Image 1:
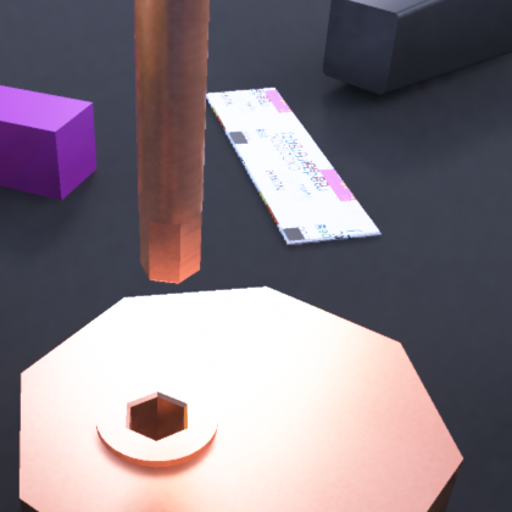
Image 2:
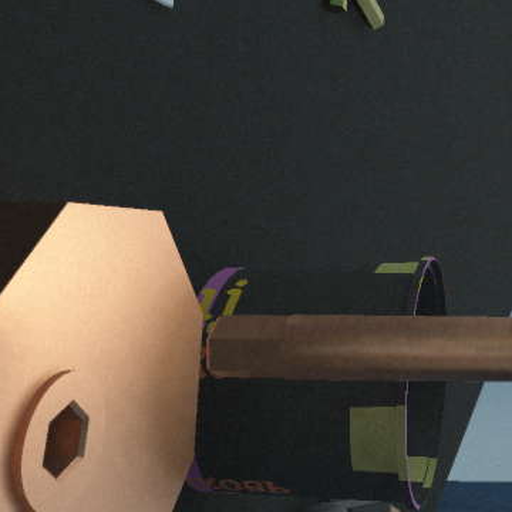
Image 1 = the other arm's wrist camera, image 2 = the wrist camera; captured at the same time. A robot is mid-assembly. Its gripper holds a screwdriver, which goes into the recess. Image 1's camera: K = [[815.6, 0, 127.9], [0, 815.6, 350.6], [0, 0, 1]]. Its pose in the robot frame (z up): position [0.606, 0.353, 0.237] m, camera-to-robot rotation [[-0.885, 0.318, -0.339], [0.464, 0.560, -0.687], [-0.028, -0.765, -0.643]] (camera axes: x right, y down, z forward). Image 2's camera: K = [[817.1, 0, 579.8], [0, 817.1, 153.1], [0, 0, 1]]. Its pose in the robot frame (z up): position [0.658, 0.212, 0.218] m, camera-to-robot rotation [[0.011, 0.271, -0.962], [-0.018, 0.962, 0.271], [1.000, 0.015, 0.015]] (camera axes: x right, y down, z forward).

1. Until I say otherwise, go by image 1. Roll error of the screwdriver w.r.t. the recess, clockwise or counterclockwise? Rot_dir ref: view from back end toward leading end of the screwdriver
counterclockwise
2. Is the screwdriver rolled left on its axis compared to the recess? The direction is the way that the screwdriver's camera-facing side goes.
no
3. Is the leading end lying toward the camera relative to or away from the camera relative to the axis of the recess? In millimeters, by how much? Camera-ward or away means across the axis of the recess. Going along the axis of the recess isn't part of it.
away, 12.3 mm
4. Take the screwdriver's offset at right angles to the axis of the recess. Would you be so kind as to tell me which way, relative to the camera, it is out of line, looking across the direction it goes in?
Away from the camera
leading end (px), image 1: (169, 269)
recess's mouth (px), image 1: (156, 415)
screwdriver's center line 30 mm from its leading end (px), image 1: (171, 61)
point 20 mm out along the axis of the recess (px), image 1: (155, 305)
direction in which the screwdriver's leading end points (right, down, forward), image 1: [0.03, 0.77, 0.64]
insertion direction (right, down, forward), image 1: [0.03, 0.77, 0.64]
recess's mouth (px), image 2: (66, 440)
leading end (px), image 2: (217, 345)
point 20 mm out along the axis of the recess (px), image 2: (221, 442)
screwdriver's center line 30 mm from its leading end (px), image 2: (437, 348)
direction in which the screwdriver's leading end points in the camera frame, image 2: [-1.00, -0.01, -0.02]
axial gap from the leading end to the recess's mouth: 17.3 mm
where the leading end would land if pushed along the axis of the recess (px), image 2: (89, 344)
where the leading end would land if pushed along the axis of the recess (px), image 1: (169, 360)
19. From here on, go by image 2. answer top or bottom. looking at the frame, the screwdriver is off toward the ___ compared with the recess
top
